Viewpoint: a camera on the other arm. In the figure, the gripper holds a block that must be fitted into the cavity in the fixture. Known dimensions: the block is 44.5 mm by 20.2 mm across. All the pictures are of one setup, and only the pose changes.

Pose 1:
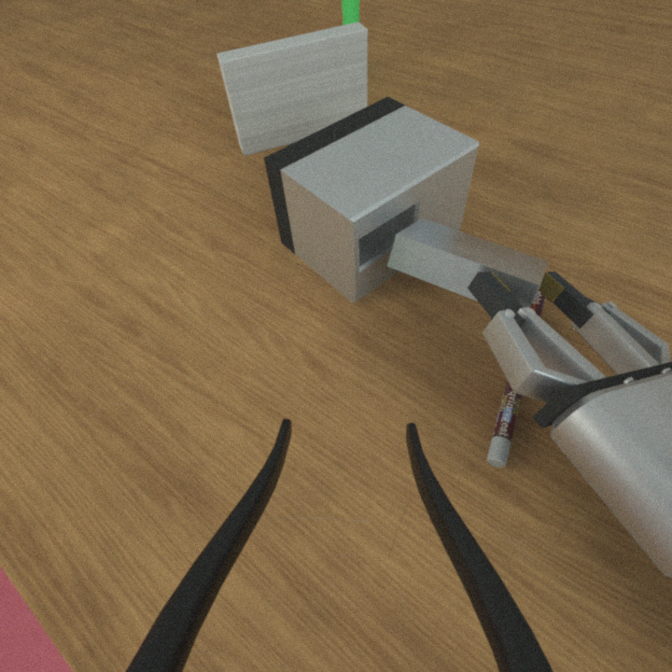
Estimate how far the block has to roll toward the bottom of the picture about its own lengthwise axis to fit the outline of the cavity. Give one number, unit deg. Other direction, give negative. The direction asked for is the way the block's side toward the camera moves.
25

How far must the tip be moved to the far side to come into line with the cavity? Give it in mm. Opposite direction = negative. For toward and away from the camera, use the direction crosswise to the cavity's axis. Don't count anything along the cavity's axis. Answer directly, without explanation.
3

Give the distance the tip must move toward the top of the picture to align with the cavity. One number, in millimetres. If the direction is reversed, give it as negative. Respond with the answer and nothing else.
-3
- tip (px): [404, 240]

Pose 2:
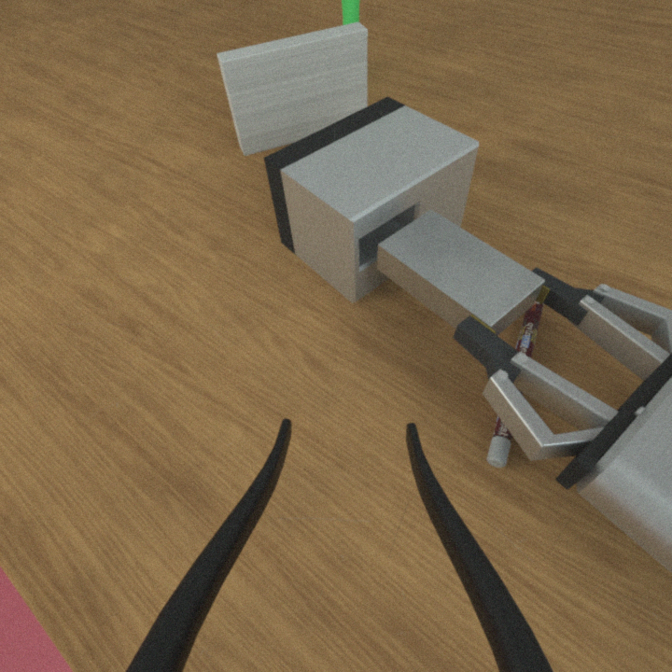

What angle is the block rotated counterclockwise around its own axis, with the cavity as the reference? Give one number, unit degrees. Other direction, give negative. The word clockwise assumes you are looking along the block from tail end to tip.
1

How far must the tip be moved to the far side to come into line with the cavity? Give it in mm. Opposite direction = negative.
4

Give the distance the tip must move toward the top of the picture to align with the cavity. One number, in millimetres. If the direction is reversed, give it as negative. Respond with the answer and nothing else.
-4
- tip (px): [403, 238]

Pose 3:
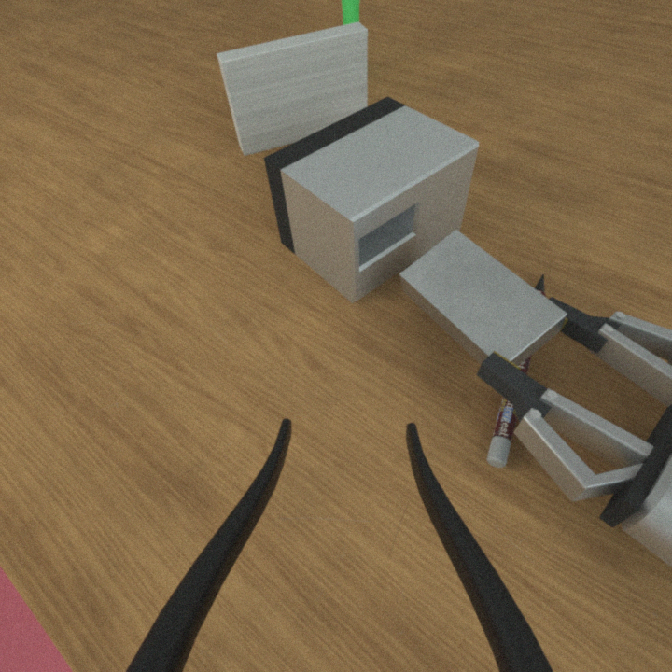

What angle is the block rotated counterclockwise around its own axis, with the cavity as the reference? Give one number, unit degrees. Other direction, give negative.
15

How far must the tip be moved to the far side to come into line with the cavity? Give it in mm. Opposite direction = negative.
-7
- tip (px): [428, 260]

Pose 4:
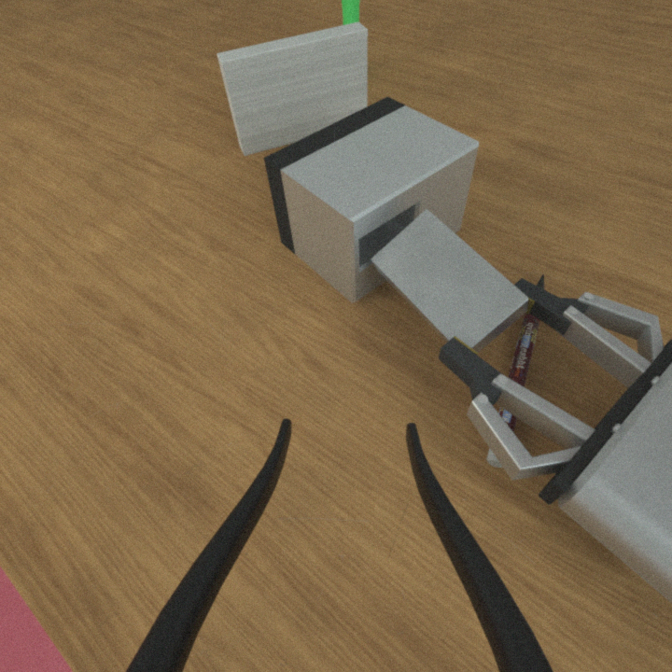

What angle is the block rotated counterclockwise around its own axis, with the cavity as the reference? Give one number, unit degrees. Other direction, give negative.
25

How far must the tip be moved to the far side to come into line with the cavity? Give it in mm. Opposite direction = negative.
2

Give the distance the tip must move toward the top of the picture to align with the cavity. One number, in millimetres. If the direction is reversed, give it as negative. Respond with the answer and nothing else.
-2
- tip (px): [401, 241]

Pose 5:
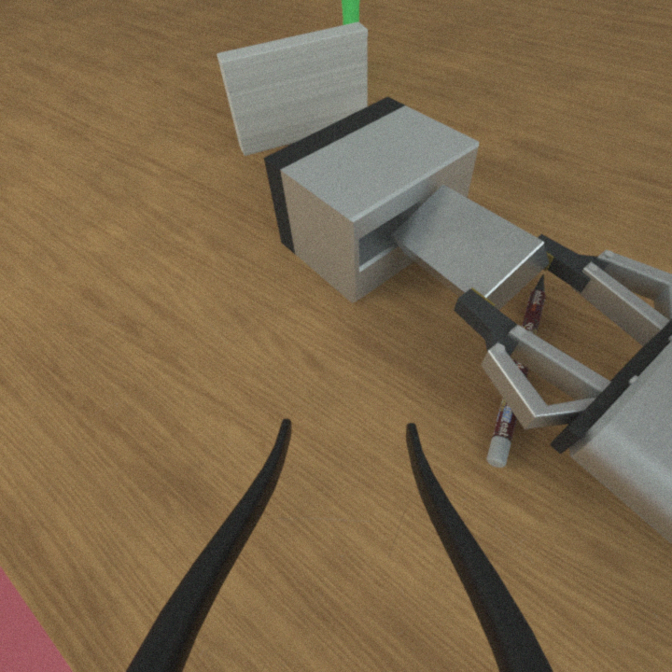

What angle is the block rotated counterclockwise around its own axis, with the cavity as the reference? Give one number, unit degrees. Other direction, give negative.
26

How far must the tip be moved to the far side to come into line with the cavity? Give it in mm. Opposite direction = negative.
-15

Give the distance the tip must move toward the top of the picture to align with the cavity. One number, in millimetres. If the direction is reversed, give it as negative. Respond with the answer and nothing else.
-20
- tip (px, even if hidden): [422, 219]

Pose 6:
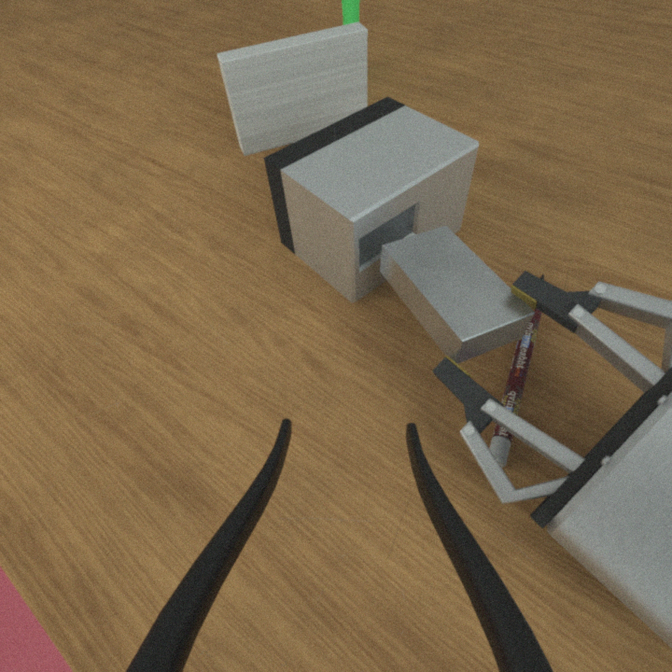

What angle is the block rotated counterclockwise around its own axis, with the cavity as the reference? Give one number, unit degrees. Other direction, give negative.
-4

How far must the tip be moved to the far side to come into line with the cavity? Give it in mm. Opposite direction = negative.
-1

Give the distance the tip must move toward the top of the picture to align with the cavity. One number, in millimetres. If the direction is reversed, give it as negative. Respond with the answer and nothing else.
-2
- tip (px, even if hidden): [412, 247]

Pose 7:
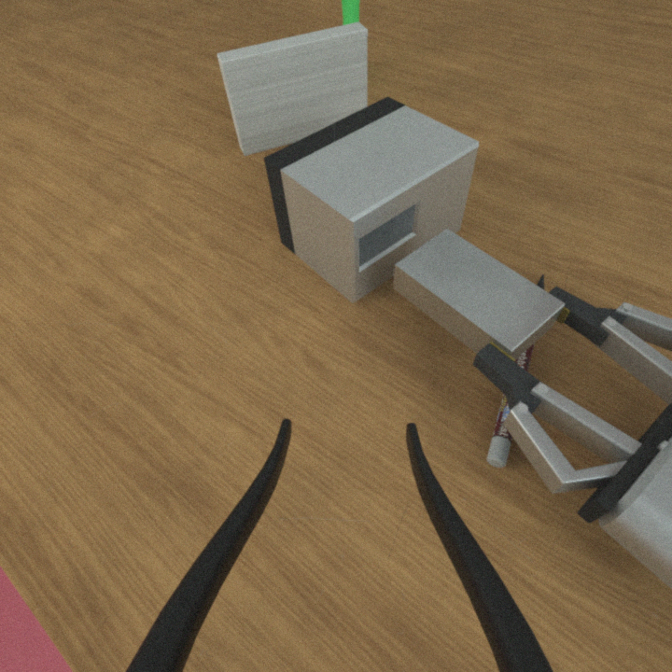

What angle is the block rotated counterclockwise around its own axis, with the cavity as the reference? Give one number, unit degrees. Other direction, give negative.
0

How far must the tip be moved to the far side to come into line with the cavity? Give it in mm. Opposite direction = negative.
0

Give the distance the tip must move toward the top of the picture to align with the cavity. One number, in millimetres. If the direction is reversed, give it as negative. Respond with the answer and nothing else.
0
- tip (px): [419, 258]

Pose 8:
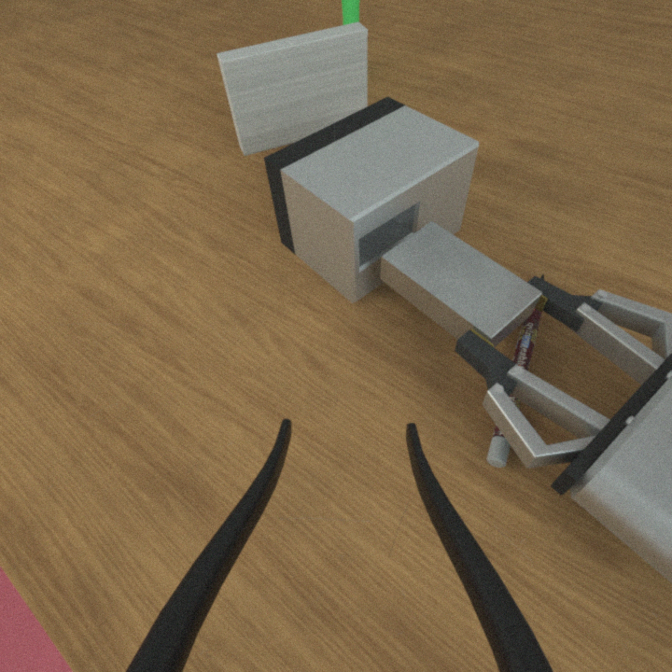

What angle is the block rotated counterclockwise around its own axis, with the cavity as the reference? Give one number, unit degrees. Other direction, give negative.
1

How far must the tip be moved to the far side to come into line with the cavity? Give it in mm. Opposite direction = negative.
-5

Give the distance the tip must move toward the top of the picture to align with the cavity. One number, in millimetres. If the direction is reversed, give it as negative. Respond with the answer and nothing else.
1
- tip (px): [405, 249]
